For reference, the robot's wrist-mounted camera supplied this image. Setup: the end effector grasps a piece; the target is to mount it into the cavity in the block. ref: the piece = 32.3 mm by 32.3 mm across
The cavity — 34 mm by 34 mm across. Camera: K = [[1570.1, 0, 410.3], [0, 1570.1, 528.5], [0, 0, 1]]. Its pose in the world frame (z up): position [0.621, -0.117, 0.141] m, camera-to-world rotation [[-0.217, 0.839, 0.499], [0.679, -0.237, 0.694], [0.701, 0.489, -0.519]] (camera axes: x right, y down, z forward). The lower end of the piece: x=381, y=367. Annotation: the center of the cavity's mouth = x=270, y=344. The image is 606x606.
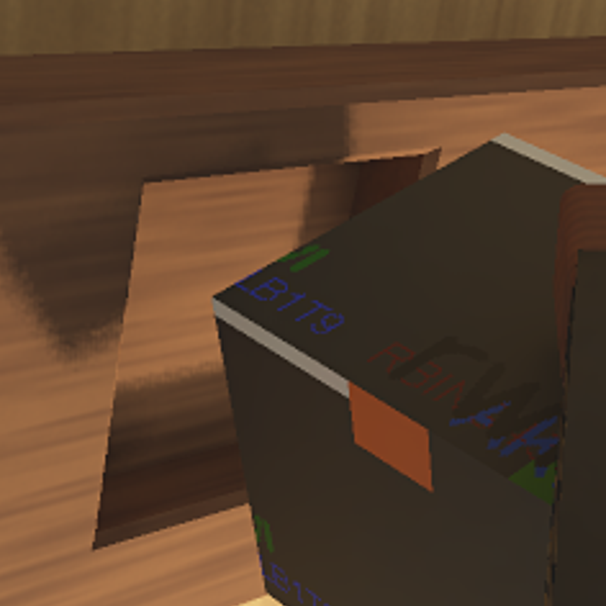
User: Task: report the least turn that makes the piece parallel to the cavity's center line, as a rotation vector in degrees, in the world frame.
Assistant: [-2, 2, 0]
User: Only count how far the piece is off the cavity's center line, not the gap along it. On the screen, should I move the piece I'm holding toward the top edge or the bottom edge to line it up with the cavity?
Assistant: bottom
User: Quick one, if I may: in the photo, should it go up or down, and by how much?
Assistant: Down, 4 mm
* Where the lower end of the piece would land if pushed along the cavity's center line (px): x=278, y=302
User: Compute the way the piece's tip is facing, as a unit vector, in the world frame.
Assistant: [0.04, 0.03, -1.00]
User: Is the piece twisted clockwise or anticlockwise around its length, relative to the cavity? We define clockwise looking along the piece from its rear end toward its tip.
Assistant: Anticlockwise
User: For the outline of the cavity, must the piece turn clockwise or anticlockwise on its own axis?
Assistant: Clockwise
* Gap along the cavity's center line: 14 mm
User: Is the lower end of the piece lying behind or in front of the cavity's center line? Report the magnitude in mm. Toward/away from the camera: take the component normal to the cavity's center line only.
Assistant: In front, 2 mm
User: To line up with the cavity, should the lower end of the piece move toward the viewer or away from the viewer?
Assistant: Away
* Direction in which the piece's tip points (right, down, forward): [-0.69, -0.46, 0.56]
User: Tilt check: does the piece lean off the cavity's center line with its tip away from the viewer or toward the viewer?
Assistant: Away
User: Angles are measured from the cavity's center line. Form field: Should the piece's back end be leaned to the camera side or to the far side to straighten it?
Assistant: The back end should be leaned 3° to the far side.
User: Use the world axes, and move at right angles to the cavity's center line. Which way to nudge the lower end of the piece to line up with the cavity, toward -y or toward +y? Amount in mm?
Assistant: 0 mm
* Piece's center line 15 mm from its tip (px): x=503, y=440
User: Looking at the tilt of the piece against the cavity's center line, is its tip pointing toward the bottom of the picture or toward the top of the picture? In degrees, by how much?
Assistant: Down, 1°
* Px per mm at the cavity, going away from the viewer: 6.8
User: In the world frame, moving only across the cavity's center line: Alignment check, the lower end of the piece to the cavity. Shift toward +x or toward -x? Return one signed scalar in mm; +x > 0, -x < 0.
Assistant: 4
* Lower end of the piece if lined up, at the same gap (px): x=371, y=409
